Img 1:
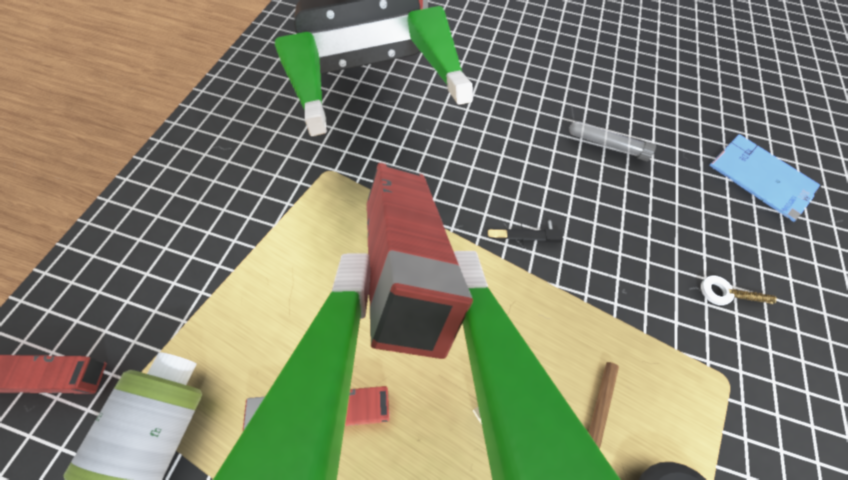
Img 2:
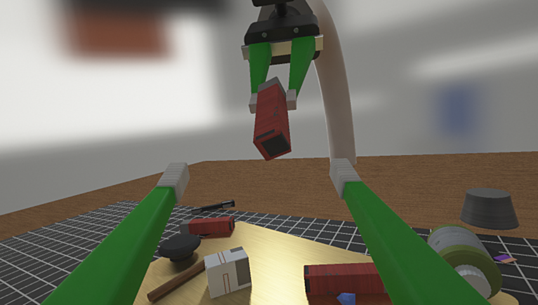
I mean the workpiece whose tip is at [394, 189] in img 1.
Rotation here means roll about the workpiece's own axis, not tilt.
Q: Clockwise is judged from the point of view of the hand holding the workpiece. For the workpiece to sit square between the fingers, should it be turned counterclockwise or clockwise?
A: Counterclockwise

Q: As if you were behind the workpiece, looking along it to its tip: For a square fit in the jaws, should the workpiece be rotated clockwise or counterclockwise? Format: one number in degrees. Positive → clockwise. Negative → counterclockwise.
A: -18.9
